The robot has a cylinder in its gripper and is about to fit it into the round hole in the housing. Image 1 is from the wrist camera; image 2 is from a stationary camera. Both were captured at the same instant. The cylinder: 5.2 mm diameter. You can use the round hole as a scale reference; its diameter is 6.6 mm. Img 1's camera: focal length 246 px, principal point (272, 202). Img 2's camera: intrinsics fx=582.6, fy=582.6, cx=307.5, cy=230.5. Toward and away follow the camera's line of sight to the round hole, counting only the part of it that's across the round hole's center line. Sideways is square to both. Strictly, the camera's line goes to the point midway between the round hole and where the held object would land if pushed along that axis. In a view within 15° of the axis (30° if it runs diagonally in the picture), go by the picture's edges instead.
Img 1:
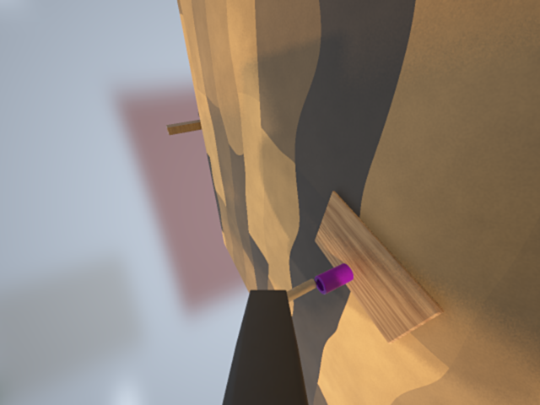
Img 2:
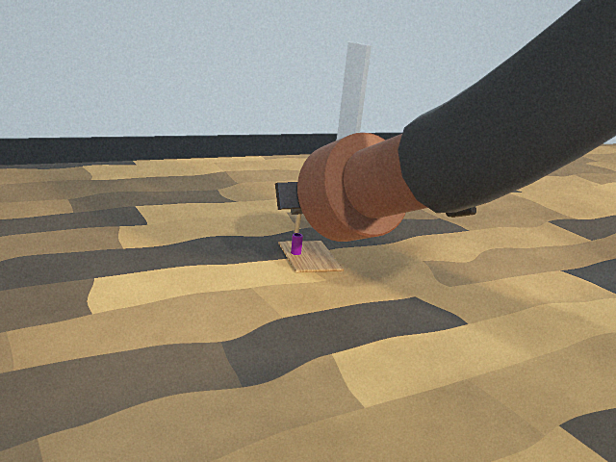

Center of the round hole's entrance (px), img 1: (319, 285)
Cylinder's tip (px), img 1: (314, 282)
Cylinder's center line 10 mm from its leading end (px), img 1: (299, 290)
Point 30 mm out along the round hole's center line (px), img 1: (270, 309)
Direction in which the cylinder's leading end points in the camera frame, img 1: [0.86, -0.28, 0.41]
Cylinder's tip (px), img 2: (296, 232)
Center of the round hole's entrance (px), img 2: (297, 234)
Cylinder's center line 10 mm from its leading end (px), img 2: (297, 223)
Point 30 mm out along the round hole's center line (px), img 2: (300, 205)
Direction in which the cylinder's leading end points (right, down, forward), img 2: [-0.15, 0.91, 0.38]
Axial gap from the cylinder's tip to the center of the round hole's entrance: 1.2 mm
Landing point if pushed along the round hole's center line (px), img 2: (296, 233)
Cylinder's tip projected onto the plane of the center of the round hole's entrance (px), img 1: (316, 281)

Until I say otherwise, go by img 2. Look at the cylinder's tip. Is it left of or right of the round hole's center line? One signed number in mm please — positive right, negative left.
-1.7

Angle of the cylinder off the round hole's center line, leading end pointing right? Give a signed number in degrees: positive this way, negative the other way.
-3

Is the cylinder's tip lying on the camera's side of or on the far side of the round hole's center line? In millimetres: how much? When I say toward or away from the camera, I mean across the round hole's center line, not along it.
2.4 mm to the far side

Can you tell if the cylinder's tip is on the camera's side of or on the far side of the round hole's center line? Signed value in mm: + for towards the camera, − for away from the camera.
-2.4

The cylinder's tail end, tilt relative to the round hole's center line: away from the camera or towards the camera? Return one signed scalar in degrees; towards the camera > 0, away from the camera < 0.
2
